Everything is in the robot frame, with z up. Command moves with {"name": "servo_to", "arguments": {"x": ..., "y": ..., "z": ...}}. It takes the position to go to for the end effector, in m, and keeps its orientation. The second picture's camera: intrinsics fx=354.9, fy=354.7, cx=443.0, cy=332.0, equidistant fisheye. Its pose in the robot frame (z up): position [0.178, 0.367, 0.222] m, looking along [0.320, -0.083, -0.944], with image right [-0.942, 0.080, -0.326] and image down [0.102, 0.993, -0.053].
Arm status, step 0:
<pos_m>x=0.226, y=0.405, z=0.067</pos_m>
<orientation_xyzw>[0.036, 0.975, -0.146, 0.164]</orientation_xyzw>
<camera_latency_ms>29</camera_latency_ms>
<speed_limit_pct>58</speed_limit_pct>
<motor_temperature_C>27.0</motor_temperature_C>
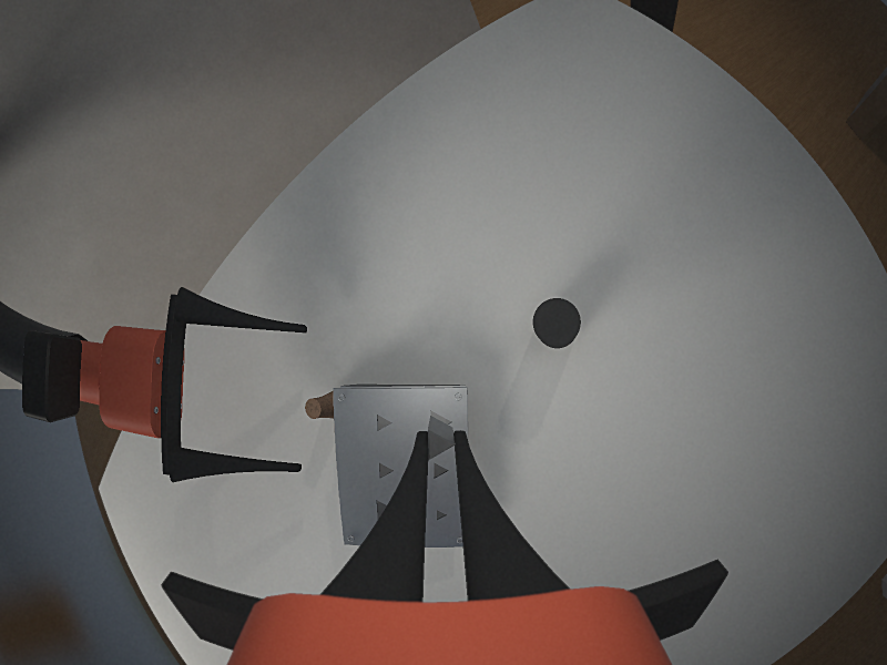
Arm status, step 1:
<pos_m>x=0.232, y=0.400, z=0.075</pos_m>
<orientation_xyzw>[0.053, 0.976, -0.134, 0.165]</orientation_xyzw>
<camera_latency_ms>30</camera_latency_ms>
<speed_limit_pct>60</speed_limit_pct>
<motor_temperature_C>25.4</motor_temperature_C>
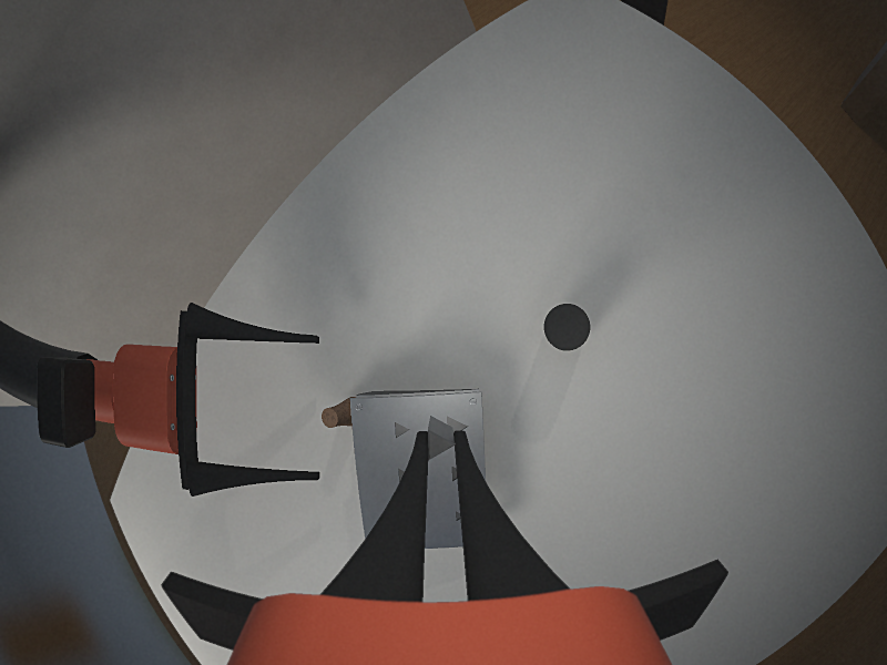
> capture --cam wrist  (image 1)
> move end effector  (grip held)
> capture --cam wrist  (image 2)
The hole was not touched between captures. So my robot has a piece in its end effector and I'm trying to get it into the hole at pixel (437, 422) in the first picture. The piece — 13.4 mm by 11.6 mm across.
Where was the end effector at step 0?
x=0.226, y=0.405, z=0.067
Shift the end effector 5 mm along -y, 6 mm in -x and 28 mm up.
{"name": "servo_to", "arguments": {"x": 0.226, "y": 0.395, "z": 0.103}}
